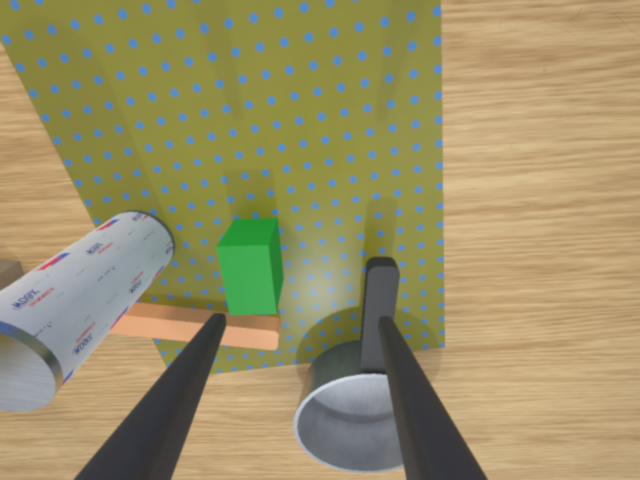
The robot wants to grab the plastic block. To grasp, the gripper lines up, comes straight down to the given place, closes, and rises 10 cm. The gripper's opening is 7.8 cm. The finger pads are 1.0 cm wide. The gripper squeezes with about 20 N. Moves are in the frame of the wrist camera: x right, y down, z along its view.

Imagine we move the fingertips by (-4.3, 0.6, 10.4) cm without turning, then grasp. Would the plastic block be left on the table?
Yes

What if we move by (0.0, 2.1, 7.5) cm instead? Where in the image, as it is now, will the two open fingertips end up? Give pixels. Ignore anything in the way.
(254, 323) and (360, 325)

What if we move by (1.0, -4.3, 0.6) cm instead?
(247, 235) and (394, 238)

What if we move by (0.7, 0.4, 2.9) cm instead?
(251, 315) and (382, 318)

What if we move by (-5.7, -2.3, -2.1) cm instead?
(85, 278) and (258, 282)
